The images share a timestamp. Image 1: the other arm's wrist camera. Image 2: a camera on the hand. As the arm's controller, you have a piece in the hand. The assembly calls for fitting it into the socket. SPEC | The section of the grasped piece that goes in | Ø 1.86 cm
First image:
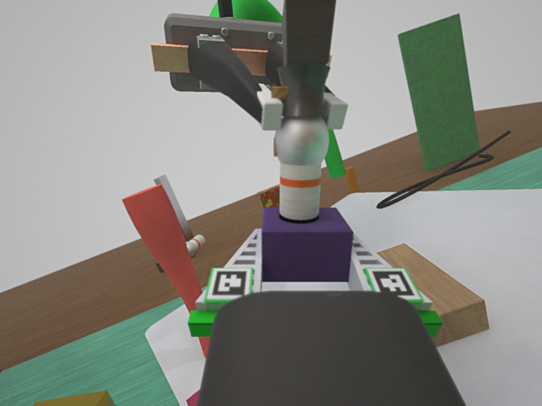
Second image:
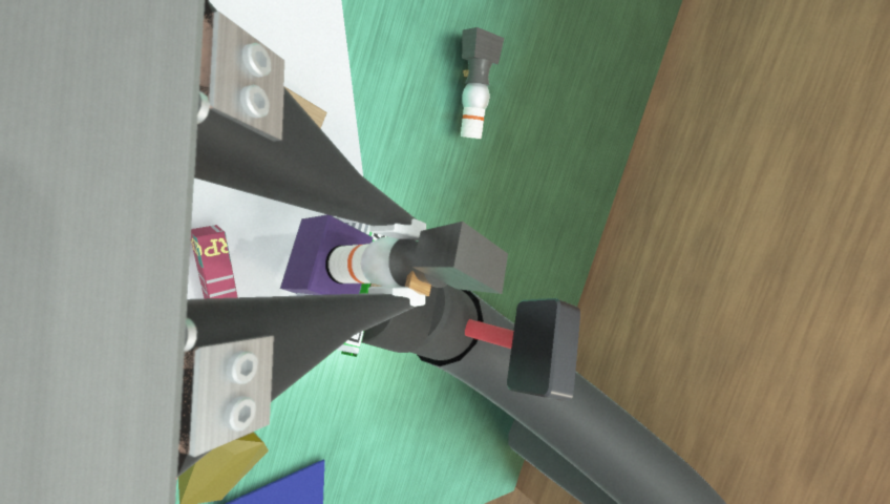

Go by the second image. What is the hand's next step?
It's lined up and straight, so push it straight in.
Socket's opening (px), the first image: [298, 216]
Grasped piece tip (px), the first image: [299, 213]
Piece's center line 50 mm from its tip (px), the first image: [302, 102]
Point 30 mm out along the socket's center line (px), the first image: [300, 153]
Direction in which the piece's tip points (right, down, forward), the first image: [0.00, 0.95, 0.30]
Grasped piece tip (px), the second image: [343, 264]
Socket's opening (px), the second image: [341, 264]
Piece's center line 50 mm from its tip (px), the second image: [416, 262]
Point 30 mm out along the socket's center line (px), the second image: [381, 263]
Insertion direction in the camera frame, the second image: [-0.78, 0.03, 0.63]
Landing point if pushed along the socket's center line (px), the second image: [341, 264]
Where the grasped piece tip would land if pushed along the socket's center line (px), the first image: [298, 216]
